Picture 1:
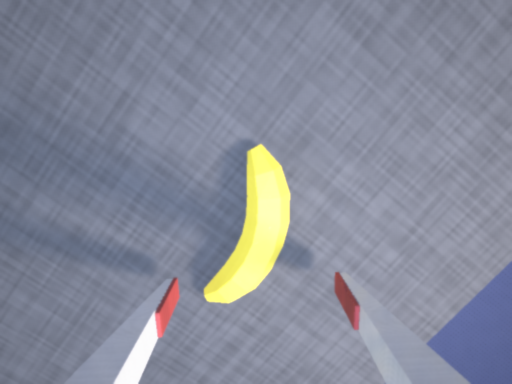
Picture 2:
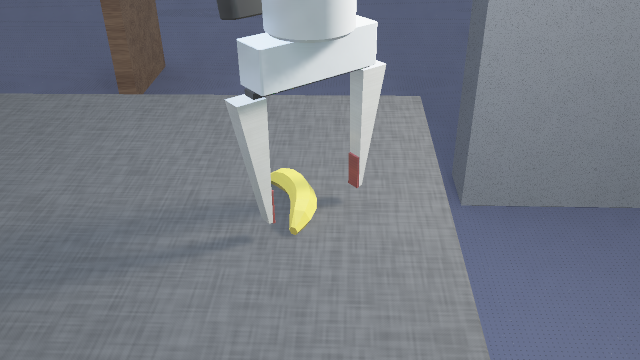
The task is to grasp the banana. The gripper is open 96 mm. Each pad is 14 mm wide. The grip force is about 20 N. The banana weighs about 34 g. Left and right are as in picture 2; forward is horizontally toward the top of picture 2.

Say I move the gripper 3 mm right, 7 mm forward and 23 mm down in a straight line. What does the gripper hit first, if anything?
The table
